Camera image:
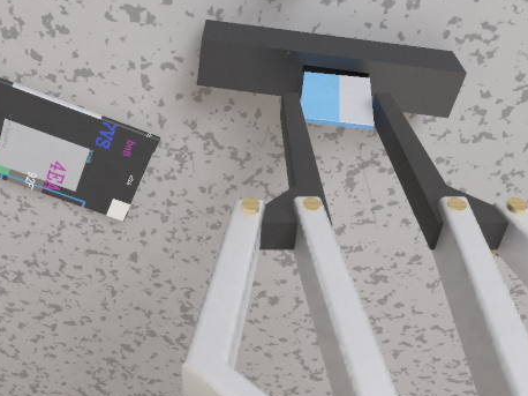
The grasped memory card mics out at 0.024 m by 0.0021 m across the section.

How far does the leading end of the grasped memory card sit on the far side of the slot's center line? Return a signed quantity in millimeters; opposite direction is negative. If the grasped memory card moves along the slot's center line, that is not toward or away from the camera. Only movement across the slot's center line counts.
0.0
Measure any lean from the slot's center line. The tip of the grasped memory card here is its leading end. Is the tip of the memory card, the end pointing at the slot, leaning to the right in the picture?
Yes
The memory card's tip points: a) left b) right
b
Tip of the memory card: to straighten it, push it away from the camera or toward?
Toward
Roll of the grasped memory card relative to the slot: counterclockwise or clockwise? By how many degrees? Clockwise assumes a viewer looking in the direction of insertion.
counterclockwise, 5.7 degrees
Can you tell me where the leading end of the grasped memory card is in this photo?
(336, 77)
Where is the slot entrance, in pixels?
(335, 72)
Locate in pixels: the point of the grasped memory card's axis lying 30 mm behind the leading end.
(335, 120)
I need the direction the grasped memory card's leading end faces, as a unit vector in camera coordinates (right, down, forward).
[0.20, -0.53, 0.82]
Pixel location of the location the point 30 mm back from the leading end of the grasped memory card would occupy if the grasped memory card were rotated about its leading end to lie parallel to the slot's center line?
(346, 121)
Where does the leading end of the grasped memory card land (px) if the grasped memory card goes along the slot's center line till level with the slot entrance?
(335, 72)
